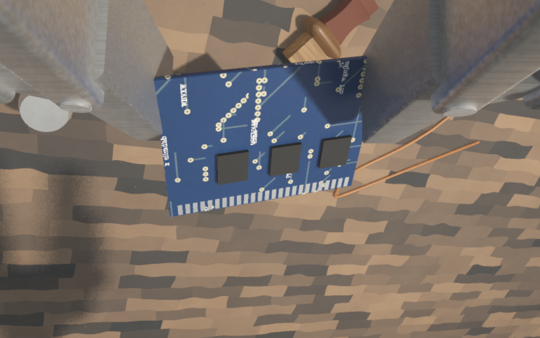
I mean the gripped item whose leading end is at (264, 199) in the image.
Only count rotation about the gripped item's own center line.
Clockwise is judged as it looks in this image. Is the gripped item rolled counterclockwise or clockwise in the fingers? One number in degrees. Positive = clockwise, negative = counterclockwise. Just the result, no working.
-17
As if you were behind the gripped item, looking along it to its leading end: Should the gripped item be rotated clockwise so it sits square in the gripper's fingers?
yes
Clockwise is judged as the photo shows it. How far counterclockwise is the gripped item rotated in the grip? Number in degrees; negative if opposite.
17
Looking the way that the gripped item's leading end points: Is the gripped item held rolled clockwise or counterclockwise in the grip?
counterclockwise
